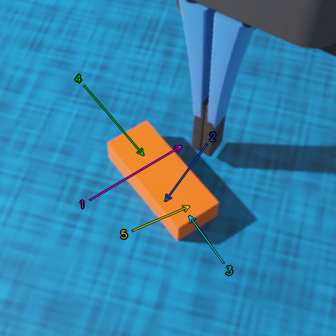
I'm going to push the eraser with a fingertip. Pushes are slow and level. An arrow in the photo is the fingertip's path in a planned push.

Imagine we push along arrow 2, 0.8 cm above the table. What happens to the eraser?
It slides, and turns clockwise by about 35° (seen from above).
